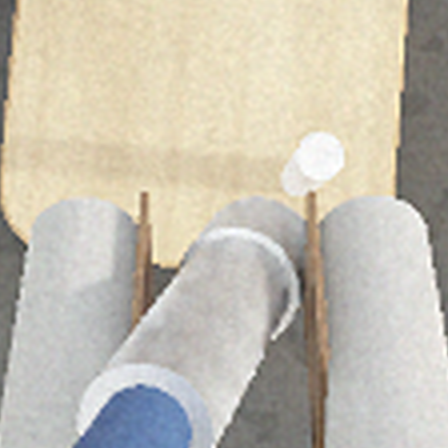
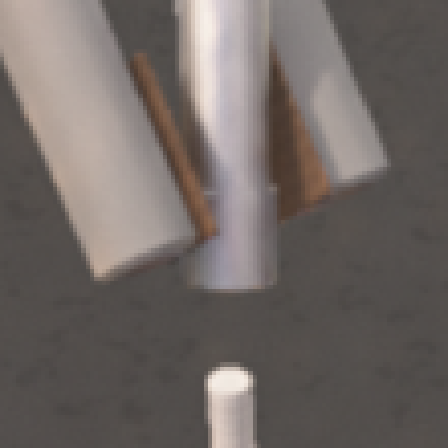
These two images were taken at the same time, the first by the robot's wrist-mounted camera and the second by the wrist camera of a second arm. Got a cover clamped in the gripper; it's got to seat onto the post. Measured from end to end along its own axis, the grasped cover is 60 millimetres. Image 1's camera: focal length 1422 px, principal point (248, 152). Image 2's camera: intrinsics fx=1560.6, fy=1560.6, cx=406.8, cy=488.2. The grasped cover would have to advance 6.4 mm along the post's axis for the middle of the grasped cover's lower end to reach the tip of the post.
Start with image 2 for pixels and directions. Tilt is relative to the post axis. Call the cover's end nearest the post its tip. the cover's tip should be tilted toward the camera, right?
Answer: no
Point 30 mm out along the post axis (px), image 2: (218, 175)

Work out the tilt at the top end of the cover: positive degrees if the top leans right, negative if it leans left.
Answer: +2°

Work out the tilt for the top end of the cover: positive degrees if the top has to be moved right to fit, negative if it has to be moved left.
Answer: -2°
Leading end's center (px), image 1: (259, 252)

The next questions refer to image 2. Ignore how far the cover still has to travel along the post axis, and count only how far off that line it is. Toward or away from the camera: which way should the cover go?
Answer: Toward the camera

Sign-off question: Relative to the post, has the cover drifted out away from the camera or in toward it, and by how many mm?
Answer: Out away from the camera, 13 mm
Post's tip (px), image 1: (320, 156)
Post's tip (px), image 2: (229, 380)
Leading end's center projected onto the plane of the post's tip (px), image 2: (230, 320)
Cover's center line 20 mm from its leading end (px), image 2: (225, 128)
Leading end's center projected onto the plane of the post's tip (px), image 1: (258, 252)
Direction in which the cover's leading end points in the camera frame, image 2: [-0.02, 0.94, 0.33]
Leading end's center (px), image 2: (228, 281)
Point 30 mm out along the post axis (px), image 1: (340, 134)

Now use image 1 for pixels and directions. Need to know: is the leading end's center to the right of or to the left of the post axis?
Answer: Left

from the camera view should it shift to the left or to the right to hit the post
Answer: to the right
